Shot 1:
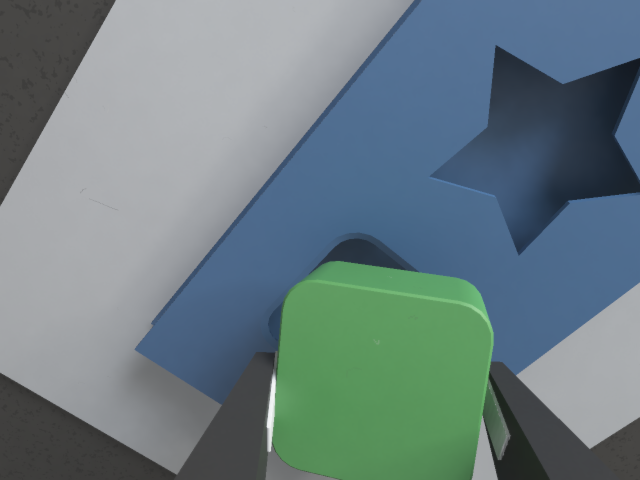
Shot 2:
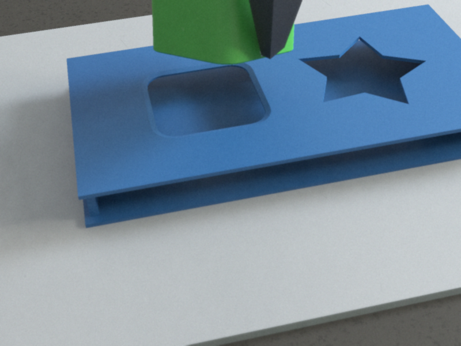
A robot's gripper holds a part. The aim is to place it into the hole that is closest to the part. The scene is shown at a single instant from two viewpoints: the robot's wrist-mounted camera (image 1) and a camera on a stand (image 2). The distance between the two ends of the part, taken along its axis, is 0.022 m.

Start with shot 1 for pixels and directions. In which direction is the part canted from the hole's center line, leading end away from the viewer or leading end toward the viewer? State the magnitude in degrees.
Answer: away, 18°
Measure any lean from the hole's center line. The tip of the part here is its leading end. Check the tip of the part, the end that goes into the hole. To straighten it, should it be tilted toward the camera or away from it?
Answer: Toward the camera
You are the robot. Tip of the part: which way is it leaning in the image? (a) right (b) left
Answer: a
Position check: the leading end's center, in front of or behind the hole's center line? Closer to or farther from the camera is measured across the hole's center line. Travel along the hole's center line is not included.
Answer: in front
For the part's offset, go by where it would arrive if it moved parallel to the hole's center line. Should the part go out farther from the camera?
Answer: Yes
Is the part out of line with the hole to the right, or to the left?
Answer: right
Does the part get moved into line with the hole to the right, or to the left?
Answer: left
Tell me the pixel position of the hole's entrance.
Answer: (360, 324)
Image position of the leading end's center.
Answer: (386, 352)
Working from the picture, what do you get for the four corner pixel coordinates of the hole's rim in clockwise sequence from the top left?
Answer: (352, 228), (468, 319), (366, 404), (257, 329)
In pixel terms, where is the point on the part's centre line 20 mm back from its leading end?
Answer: (375, 387)
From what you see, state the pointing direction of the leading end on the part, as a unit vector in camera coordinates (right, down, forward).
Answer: [0.23, -0.13, 0.96]
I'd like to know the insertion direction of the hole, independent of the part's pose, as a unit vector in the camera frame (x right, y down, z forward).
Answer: [0.06, -0.43, 0.90]
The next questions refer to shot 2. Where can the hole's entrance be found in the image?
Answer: (204, 96)
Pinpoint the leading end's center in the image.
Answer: (223, 49)
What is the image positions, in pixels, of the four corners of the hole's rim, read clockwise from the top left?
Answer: (144, 76), (244, 61), (270, 118), (159, 137)
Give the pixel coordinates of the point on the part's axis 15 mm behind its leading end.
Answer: (223, 8)
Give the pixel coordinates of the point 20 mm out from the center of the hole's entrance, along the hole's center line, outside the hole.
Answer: (200, 51)
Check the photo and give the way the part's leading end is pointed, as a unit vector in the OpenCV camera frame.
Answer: [-0.01, 0.93, 0.36]
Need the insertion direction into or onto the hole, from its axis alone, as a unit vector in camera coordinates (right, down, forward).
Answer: [0.04, 0.75, 0.66]
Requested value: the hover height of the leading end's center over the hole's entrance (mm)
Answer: 19.7 mm
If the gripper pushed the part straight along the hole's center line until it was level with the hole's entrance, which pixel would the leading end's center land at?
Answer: (225, 94)
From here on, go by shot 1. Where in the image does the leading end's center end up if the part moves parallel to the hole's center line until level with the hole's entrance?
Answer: (382, 306)
